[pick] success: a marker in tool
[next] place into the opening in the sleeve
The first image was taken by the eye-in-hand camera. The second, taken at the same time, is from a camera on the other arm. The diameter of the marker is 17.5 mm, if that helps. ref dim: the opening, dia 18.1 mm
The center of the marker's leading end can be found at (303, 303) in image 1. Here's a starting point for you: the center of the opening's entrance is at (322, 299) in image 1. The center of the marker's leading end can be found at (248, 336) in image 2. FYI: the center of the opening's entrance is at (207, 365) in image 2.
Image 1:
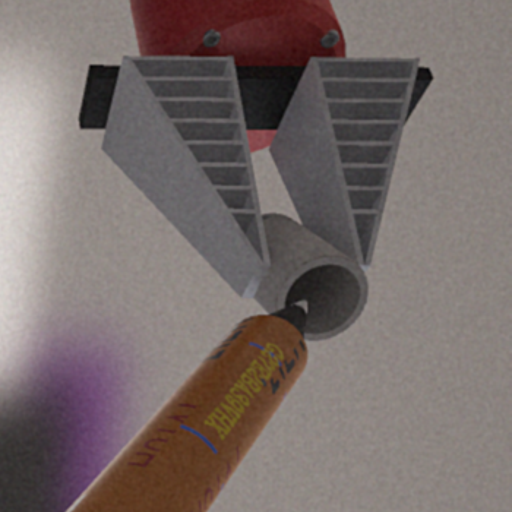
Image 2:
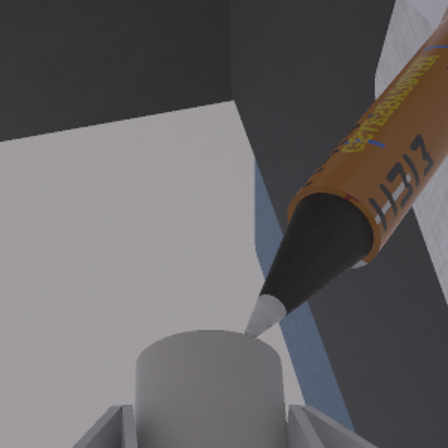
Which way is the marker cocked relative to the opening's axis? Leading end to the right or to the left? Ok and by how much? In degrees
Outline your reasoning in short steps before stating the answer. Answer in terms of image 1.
Leading end at (303, 303)
50 mm back along its center line: (232, 393)
If it were straight, that would be at (400, 392)
The difference has a component of 145.4 px to the left
At about 5.21 px/mm, that's 145.4 / 5.21 = 27.9 mm
Its tail end leans asin(27.9 / 50) = 34° that way, so its leading end points to the right
Answer: 34° right

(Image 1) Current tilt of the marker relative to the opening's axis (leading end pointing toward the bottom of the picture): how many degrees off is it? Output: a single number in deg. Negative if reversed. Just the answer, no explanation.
-5

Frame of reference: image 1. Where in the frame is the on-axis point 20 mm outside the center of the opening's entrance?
(356, 329)

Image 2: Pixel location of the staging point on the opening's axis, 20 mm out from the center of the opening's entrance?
(204, 260)

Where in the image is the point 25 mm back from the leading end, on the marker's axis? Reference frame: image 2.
(320, 243)

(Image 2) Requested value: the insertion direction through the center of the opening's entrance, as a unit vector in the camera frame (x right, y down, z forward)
[-0.05, 0.85, -0.52]

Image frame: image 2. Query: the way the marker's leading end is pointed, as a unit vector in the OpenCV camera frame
[-0.59, 0.63, -0.50]

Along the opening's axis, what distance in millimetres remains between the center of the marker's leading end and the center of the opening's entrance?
5.1 mm

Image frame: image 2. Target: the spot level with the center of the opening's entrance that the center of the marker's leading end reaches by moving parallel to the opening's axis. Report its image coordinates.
(250, 364)

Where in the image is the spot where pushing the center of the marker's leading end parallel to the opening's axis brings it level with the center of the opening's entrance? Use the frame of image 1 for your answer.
(296, 296)

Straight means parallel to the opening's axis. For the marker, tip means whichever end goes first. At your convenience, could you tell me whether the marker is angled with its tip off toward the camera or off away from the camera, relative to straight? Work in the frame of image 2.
Toward

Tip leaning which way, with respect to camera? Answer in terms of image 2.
Toward the camera.
